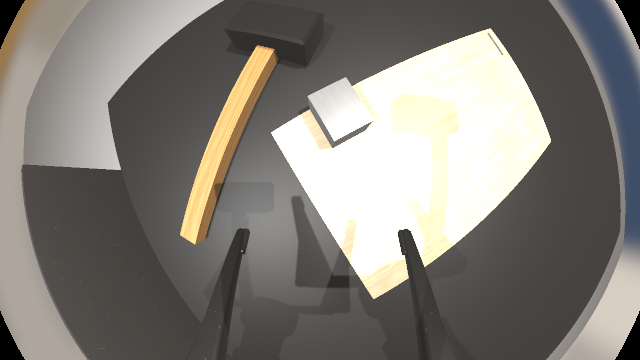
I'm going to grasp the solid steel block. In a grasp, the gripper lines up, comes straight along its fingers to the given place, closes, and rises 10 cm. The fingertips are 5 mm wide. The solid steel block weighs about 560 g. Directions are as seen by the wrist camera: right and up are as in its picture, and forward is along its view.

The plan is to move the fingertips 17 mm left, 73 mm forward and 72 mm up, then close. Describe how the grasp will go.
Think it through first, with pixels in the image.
Open fingertips: [256, 142] and [355, 141]
Their height above the table: 9 mm
Way in: clear.
The fingers overlap it by 10 mm from their tips.
They only catch its edge, so the first finger pushes it aside.
Answer: A finger catches its edge, and pushes it aside.

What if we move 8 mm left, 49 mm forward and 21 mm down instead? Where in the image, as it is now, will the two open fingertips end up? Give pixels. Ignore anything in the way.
[259, 240] and [369, 242]

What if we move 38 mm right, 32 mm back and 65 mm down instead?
[304, 343] and [452, 326]

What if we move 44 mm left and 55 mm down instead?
[204, 293] and [331, 306]

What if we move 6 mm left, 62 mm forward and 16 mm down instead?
[264, 231] and [368, 232]

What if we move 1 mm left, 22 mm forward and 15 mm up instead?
[256, 204] and [387, 204]

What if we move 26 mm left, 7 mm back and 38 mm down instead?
[217, 281] and [359, 289]

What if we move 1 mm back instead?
[249, 230] and [398, 231]

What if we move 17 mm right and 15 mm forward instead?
[278, 226] and [412, 225]
